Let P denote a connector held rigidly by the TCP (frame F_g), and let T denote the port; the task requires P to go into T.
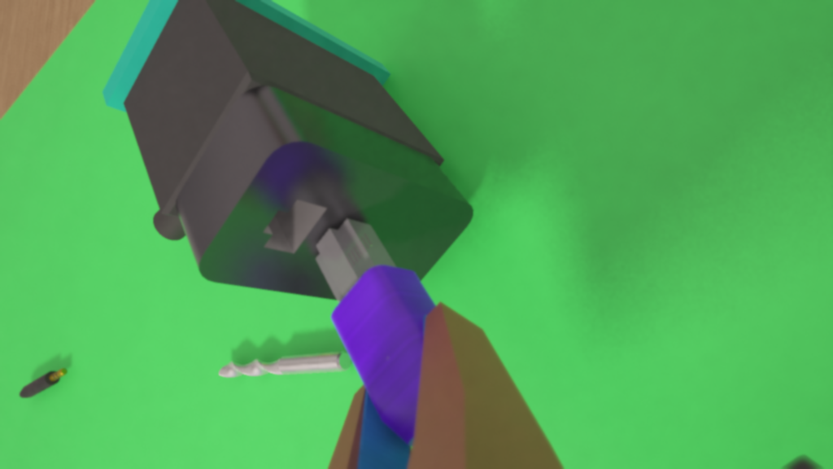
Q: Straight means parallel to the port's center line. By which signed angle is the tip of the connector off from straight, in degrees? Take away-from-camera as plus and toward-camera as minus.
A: -2°

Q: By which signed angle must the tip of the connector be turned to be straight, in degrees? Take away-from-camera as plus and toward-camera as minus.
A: +2°

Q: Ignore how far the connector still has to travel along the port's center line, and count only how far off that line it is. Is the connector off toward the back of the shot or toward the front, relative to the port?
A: Toward the back

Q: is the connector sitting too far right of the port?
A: yes
